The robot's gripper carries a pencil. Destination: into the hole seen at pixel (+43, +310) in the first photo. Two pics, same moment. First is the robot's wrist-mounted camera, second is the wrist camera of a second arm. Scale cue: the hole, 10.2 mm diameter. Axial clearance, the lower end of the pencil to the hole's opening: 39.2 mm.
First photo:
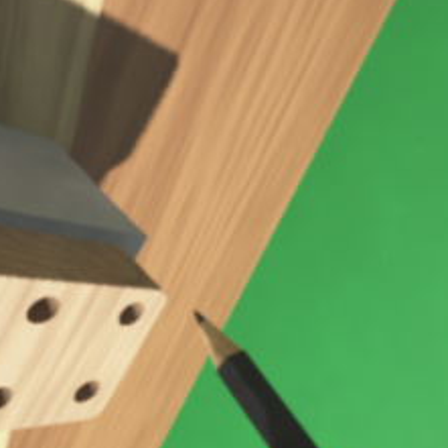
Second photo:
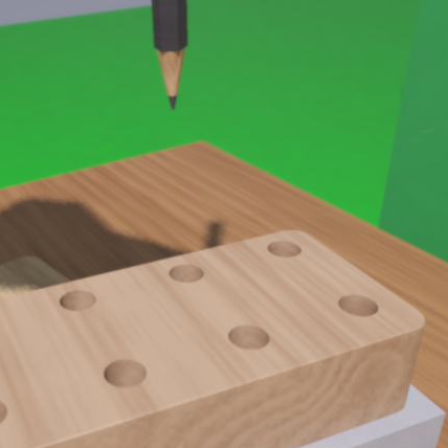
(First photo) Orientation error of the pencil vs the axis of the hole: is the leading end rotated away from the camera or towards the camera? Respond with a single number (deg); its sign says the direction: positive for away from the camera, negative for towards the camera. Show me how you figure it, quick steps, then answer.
Leading end at (195, 311)
30 mm back along its center line: (257, 398)
If it were straight, that would be at (269, 390)
The difference has a component of 1.7 px towards the camera
At about 1.8 px/mm, that's 1.7 / 1.8 = 0.9 mm
Its back end leans asin(0.9 / 30) = 2° that way, so its leading end points away from the camera
Answer: +2
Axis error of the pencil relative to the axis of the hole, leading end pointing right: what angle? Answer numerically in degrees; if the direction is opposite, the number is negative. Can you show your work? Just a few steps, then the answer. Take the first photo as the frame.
Leading end at (195, 311)
30 mm back along its center line: (257, 398)
If it were straight, that would be at (269, 390)
The difference has a component of 14.6 px left
At about 4.41 px/mm, that's 14.6 / 4.41 = 3.3 mm
Its back end leans asin(3.3 / 30) = 6° that way, so its leading end points right
Answer: +6
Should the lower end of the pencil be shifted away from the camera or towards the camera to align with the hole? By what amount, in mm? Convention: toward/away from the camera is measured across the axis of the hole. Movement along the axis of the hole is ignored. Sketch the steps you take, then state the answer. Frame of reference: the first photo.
The first photo: leading end at (195, 311), hole at (43, 310)
The second photo: leading end at (173, 109), hole at (186, 273)
Let g be the gap along the axis, d the offset away from the first photo's camera, and s the offset to the right in the first photo
s ≈ 30.2 mm
In the first photo it looks 21.6 mm out along the axis: 0.74 g + 0.66 d - 0.07 s = 21.6
In the second photo it looks -5.2 mm across the axis (right is positive): 1.0 d + 0.09 s = -5.2
Solving: g = 39.1 mm, d = -7.9 mm
Answer: Away, 7.9 mm
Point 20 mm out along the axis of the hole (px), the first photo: (76, 355)
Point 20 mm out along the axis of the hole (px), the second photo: (187, 211)
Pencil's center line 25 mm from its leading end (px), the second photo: (170, 25)
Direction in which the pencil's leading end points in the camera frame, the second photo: [0.09, 0.81, 0.58]
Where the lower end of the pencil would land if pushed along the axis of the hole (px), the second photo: (171, 224)
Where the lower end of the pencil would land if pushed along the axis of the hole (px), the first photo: (117, 229)
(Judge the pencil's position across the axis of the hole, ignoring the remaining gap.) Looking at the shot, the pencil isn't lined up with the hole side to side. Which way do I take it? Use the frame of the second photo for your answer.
Right
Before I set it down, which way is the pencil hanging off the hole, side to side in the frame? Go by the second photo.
Left
